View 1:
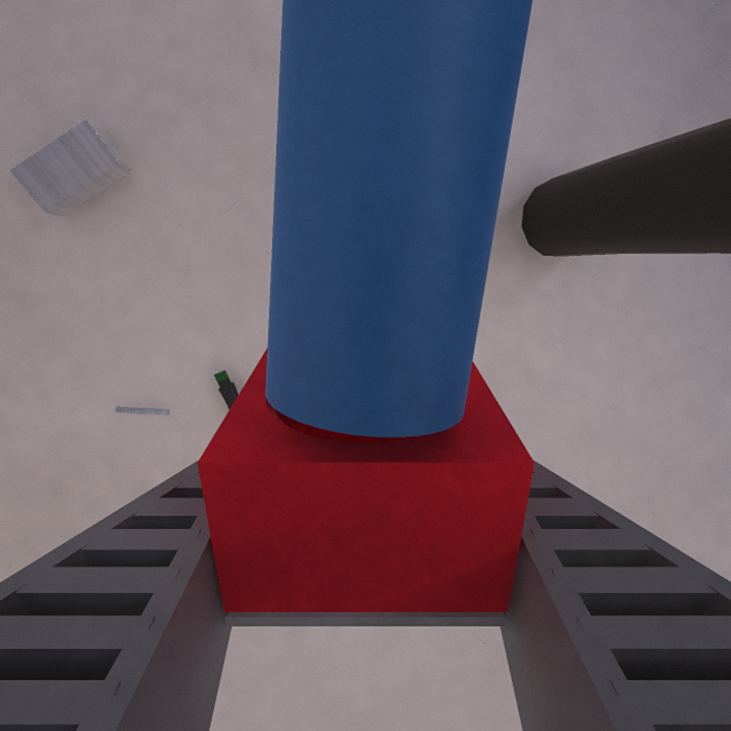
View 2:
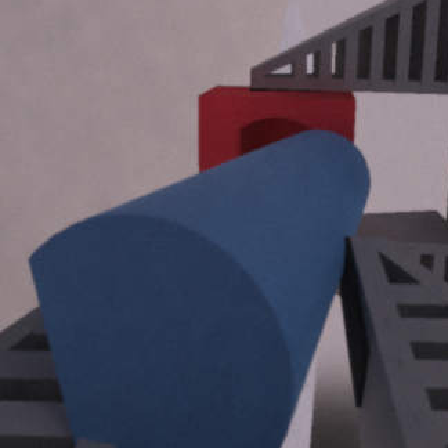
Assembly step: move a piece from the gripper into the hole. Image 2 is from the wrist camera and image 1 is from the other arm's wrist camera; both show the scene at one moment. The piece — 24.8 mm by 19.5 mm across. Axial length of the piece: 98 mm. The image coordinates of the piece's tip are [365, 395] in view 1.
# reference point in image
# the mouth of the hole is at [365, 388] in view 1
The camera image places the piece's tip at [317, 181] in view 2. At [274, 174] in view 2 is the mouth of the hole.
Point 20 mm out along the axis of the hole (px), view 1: [365, 256]
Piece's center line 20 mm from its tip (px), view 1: [382, 233]
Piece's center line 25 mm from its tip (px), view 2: [299, 200]
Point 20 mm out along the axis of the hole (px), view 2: [267, 197]
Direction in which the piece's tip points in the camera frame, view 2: [0.25, -0.10, 0.96]
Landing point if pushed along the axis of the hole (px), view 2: [317, 176]
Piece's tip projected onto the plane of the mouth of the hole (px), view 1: [365, 424]
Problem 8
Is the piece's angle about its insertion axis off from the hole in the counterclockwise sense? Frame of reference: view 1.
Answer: Yes.
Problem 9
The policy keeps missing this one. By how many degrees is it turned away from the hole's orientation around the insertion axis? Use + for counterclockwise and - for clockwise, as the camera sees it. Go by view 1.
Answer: 16°
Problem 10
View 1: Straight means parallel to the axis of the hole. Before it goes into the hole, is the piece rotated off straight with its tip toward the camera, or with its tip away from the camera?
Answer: It's rotated with its tip toward the camera.
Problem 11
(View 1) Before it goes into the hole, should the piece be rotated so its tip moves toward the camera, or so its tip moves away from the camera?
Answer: It should be rotated so its tip moves away from the camera.
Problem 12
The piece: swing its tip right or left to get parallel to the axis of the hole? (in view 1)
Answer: Right
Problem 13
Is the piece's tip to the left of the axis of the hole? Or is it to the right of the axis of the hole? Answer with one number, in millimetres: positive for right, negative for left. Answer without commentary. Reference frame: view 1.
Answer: -0.1
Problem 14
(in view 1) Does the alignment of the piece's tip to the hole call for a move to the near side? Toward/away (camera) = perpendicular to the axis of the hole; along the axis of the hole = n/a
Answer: No
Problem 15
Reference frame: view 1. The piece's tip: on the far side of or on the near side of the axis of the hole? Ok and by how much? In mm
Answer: 10.7 mm to the near side
